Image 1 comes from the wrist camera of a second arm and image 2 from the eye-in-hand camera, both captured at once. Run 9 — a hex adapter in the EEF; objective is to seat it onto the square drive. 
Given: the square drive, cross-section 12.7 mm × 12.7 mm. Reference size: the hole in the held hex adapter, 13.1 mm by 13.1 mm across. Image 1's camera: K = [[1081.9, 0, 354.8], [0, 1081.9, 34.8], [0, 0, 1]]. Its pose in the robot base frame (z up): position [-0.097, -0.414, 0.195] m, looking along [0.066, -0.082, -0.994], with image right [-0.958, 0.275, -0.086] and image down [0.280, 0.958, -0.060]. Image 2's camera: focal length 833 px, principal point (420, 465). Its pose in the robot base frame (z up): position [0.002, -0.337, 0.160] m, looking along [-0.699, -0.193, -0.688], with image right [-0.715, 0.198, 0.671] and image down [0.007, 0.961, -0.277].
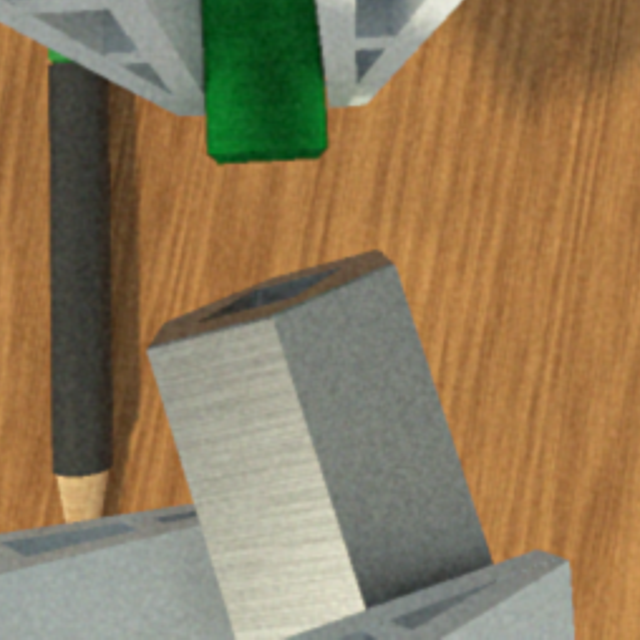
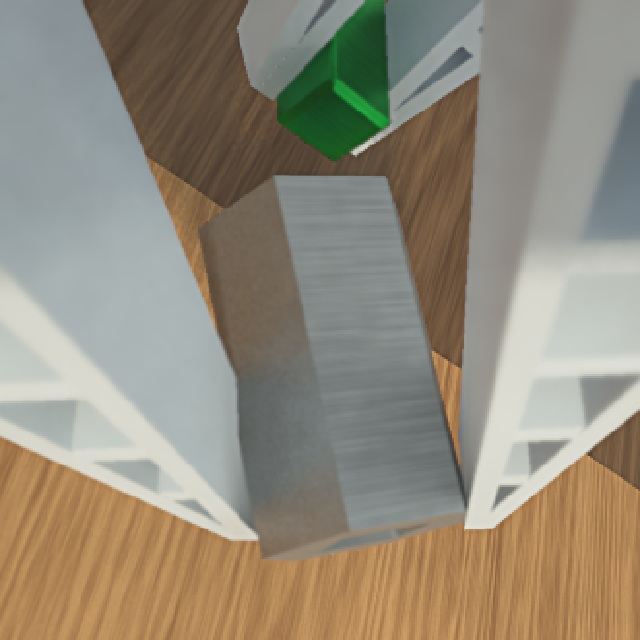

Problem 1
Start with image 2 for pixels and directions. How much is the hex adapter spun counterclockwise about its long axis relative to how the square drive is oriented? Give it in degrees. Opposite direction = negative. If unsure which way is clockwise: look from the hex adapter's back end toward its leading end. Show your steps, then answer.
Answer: Across its leading end, its midline runs from (204, 226) to (395, 223)
Matched to the square drive, that would run from (225, 200) to (370, 245)
So it's rolled about 28° counterclockwise
Answer: 28
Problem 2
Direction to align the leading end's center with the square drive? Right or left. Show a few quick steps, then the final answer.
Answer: Leading end at (304, 225), square drive at (334, 128)
Gap along the axis ≈ 15.1 mm
Pushed straight on, it lands at (304, 144)
Its miss has a component of 29.4 px left
Scale that way ≈ 6.58 px/mm
Offset = 29.4 / 6.58 = 4.5 mm
Answer: right
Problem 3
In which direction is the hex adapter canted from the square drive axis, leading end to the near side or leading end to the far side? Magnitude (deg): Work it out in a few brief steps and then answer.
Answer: If it were straight, the hex adapter would be seen about 53° from end-on
It's seen about 64° from end-on
Its back end leans 64 - 53 = 11° to the far side, so its leading end points to the near side
Answer: near side, 11°
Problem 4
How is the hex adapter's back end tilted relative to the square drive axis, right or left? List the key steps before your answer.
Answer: Leading end at (304, 225)
30 mm back along its center line: (346, 417)
If it were straight, that would be at (304, 408)
The difference has a component of 42.2 px right
At about 7.24 px/mm, that's 42.2 / 7.24 = 5.8 mm
Its back end leans asin(5.8 / 30) = 11° that way, so its leading end points left
Answer: right
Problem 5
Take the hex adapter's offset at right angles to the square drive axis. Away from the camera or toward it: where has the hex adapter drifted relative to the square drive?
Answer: Away from it
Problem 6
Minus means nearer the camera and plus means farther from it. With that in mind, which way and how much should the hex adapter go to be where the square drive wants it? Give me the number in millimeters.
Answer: -3.7 mm
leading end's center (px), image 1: (271, 294)
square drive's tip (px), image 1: (270, 160)
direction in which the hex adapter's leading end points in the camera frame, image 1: [-0.31, -0.95, 0.08]
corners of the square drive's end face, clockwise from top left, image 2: (283, 126), (333, 89), (383, 129), (334, 162)
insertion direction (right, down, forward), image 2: [-0.05, -0.93, 0.36]
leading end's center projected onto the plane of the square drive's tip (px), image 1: (265, 159)
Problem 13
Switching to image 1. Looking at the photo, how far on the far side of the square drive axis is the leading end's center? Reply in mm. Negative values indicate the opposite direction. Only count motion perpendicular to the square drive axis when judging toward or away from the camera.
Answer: 5.8
